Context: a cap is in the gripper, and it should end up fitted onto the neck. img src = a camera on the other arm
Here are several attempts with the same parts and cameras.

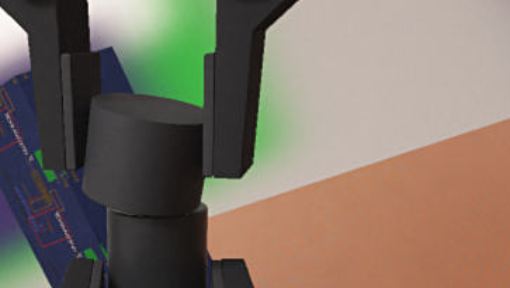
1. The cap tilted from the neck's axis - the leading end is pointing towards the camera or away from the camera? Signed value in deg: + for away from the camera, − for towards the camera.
+7.8
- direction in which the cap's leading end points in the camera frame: [-0.14, 0.91, 0.39]

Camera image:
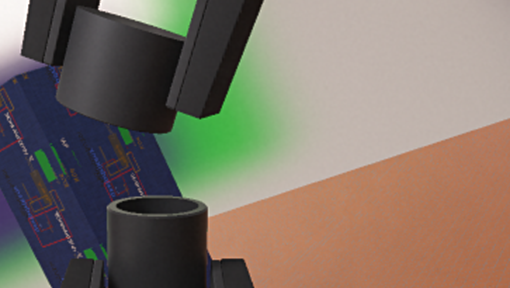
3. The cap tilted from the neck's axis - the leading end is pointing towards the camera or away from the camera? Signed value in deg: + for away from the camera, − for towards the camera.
+6.2
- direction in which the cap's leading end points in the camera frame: [-0.28, 0.90, 0.34]

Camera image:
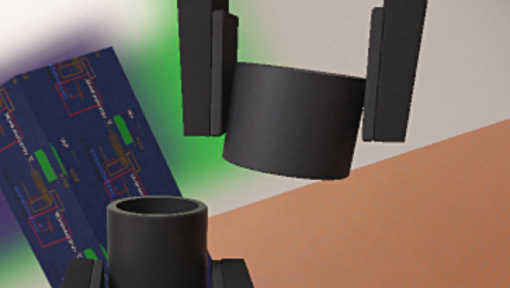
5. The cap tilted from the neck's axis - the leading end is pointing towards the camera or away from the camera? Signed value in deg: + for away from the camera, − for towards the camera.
+1.2
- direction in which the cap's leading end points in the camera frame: [-0.12, 0.95, 0.29]

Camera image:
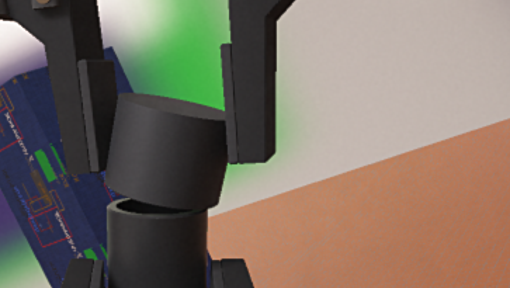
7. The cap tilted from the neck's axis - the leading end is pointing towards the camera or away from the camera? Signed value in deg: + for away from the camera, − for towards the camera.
+3.6
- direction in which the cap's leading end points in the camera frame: [-0.18, 0.93, 0.32]

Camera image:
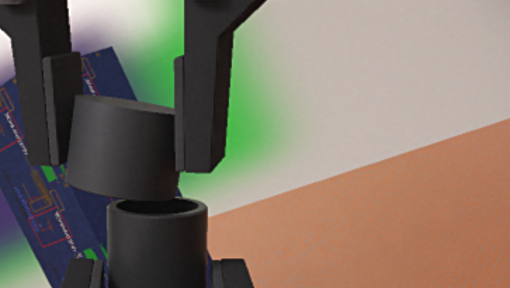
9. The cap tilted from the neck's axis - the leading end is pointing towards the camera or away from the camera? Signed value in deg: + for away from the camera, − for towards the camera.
+0.6
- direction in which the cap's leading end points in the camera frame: [-0.16, 0.95, 0.27]

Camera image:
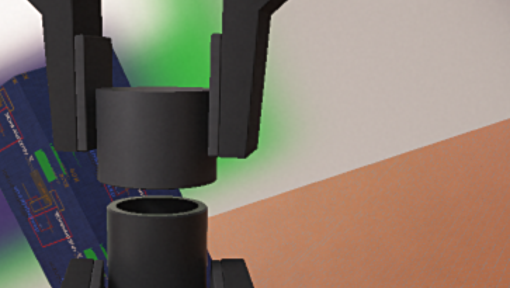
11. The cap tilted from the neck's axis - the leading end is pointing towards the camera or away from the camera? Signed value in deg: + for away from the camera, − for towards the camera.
0.0
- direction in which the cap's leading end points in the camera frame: [0.00, 0.96, 0.26]

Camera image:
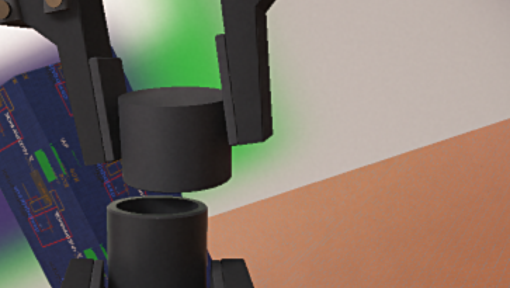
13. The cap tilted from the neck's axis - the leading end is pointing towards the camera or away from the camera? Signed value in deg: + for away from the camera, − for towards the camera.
+6.9
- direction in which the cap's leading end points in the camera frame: [0.04, 0.93, 0.38]
